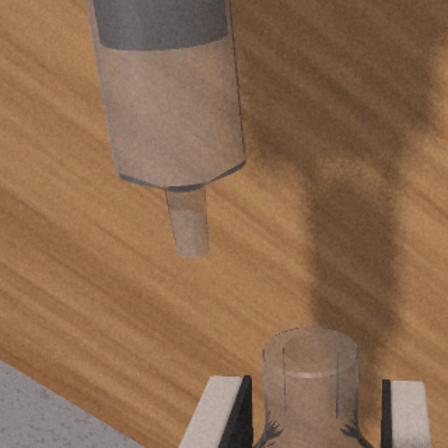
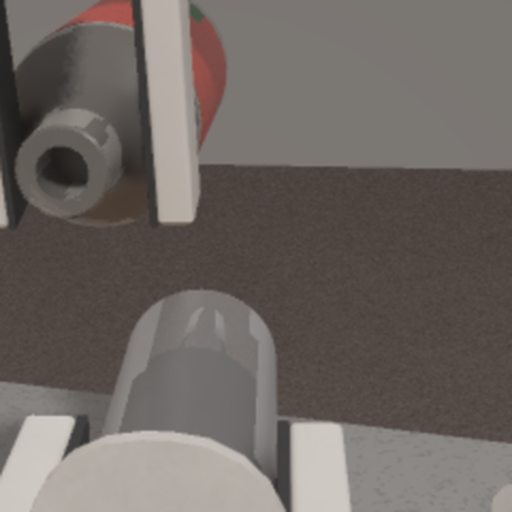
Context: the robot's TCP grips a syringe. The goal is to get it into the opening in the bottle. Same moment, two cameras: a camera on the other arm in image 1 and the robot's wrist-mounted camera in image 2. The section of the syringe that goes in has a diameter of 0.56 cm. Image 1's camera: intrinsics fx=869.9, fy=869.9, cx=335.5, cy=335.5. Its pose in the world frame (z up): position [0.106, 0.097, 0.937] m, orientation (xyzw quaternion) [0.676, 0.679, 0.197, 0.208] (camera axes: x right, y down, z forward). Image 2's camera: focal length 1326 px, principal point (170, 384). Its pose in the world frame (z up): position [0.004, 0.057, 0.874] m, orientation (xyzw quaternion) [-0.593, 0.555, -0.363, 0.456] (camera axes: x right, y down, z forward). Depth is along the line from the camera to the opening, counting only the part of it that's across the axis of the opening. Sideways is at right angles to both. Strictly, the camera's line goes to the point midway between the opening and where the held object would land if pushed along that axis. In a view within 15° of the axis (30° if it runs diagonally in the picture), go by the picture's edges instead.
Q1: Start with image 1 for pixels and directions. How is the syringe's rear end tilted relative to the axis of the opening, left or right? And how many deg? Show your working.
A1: Leading end at (193, 251)
30 mm back along its center line: (163, 28)
If it were straight, that would be at (173, 28)
The difference has a component of 9.8 px left
At about 8.21 px/mm, that's 9.8 / 8.21 = 1.2 mm
Its rear end leans asin(1.2 / 30) = 2° that way, so its leading end points right
=> Left, 2°
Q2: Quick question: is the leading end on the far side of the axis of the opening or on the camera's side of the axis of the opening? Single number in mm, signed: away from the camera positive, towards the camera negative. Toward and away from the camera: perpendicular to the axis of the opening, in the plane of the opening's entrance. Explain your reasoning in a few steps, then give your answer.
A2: Image 1: leading end at (193, 251), opening at (310, 348)
Image 2: leading end at (206, 323), opening at (61, 173)
Let g be the gap along the axis, d the offset away from image 1's camera, and s the offset to the right in image 1
s ≈ -14.6 mm
In image 1 it looks 14.0 mm out along the axis: 0.86 g + 0.51 d + 0.04 s = 14.0
In image 2 it looks 25.7 mm across the axis (right is positive): 0.79 d - 0.61 s = 25.7
Solving: g = 4.4 mm, d = 21.3 mm
=> 21.3
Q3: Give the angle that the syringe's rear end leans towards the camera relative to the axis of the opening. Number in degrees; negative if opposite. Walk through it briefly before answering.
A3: If it were straight, the syringe would be seen about 66° from end-on
It's seen about 66° from end-on
Its rear end leans 66 - 66 = 0°
=> 0
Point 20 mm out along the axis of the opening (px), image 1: (308, 196)
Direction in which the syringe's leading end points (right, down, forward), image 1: [0.04, 0.87, 0.50]
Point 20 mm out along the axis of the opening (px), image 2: (27, 214)
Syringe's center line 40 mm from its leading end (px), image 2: (186, 461)
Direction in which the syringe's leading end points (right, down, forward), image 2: [0.08, -0.38, 0.92]
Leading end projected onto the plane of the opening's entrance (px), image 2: (209, 312)
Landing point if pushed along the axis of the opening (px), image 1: (195, 278)
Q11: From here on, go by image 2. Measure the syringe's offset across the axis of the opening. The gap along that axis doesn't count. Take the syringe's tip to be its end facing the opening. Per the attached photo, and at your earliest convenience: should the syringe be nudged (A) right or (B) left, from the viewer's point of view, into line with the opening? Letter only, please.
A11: B
